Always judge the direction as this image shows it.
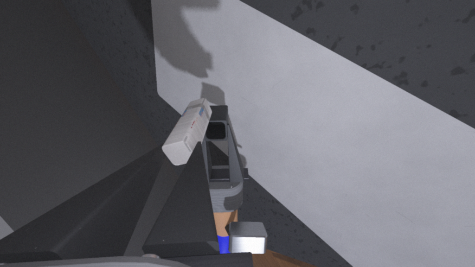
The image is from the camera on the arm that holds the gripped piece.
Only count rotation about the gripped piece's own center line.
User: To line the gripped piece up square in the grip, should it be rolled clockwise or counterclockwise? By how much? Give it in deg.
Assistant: clockwise, 17.2°
